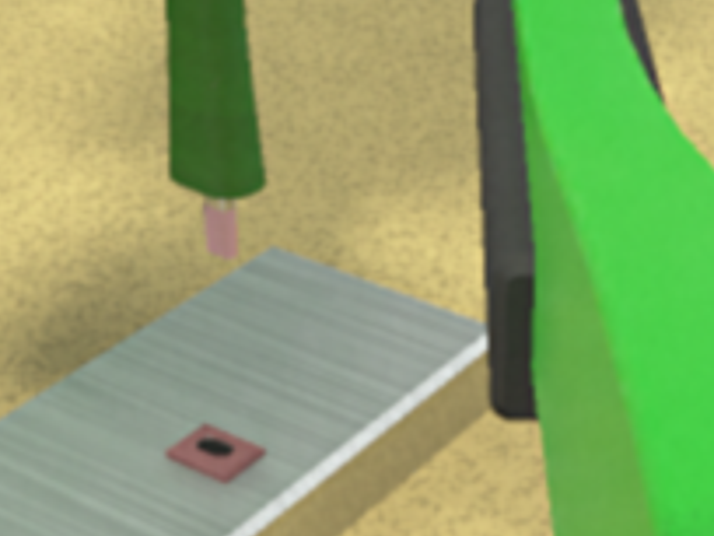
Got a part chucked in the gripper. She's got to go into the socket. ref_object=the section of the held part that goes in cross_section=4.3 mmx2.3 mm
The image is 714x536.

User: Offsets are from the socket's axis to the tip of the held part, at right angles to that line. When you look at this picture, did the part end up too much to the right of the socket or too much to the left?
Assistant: right

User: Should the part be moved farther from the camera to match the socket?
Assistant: No

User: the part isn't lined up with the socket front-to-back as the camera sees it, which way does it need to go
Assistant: forward, toward the camera
